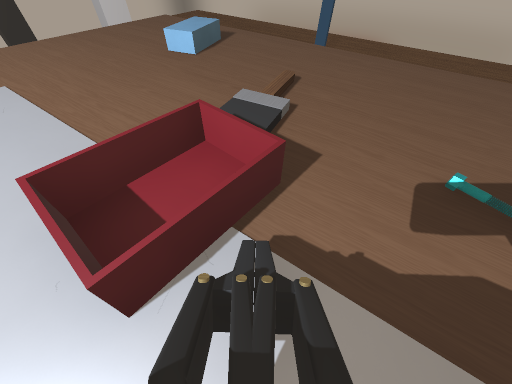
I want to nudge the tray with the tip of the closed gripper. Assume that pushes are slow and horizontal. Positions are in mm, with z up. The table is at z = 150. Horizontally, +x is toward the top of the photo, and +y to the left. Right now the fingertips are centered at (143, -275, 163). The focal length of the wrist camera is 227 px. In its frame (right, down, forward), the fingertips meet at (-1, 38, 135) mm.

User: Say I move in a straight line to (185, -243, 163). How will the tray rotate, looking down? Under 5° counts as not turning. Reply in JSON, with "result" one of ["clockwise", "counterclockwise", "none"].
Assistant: {"result": "counterclockwise"}

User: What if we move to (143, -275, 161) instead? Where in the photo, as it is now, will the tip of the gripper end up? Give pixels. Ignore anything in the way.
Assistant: (255, 257)

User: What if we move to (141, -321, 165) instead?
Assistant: (334, 258)
